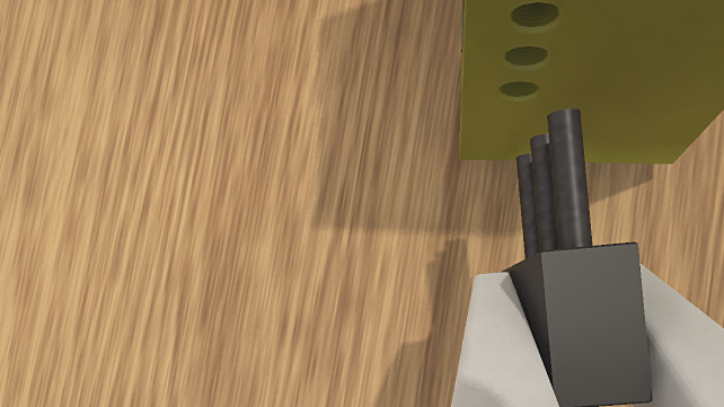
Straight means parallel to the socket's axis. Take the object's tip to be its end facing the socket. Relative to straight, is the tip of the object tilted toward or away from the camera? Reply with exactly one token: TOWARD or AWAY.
TOWARD
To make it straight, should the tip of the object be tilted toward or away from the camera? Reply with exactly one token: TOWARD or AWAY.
AWAY
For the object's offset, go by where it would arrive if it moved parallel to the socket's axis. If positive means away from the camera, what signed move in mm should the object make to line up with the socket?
-1 mm
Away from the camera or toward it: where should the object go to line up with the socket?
Toward it
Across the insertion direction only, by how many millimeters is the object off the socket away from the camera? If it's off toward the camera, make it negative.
+1 mm
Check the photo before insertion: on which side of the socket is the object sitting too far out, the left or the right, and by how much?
The right, 4 mm
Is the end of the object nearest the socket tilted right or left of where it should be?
left
